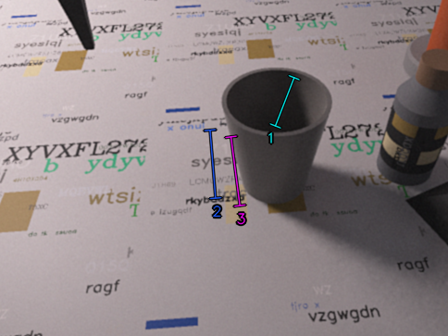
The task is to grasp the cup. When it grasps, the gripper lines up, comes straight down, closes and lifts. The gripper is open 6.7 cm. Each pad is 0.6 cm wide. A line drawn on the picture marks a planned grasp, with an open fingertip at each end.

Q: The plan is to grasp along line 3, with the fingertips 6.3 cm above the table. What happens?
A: A finger hits the cup on the way in.
